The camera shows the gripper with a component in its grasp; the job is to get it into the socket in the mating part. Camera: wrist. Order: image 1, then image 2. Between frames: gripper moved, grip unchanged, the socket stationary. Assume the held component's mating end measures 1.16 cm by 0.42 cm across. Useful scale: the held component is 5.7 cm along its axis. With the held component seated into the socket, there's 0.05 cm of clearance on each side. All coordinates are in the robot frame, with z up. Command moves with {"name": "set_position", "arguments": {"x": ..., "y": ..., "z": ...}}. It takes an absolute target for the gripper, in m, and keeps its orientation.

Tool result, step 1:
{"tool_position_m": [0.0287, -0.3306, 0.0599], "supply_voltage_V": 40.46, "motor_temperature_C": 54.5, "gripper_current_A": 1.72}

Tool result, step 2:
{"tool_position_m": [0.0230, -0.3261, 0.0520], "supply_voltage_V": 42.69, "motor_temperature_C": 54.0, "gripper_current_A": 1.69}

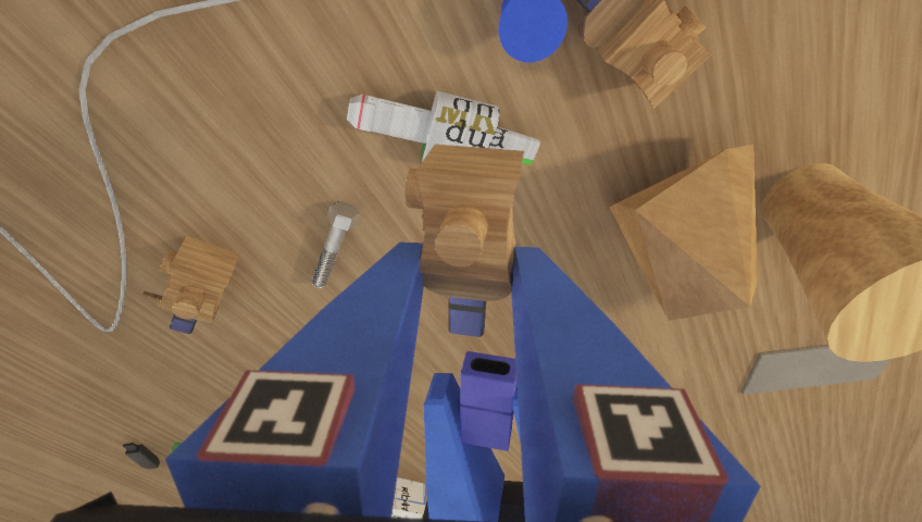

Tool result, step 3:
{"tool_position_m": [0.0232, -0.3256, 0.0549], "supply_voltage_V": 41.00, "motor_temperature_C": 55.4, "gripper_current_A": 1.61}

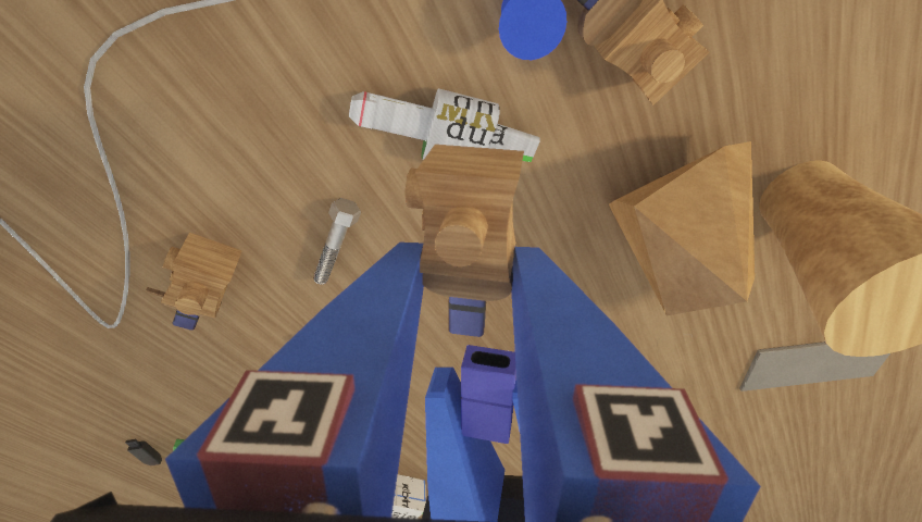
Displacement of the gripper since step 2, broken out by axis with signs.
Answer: [0.0002, 0.0005, 0.0029]
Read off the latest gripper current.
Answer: 1.61 A
